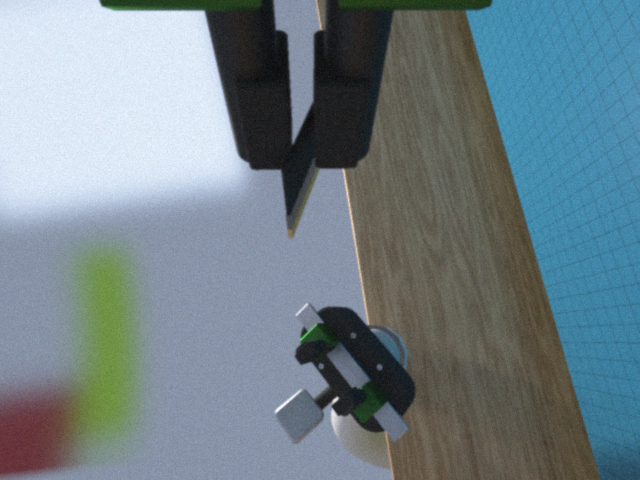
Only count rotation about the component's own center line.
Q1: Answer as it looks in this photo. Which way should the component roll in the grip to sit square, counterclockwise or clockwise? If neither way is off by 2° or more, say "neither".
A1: Counterclockwise
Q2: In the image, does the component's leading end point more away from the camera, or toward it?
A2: Away
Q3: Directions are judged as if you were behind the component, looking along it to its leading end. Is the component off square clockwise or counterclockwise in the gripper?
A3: Clockwise
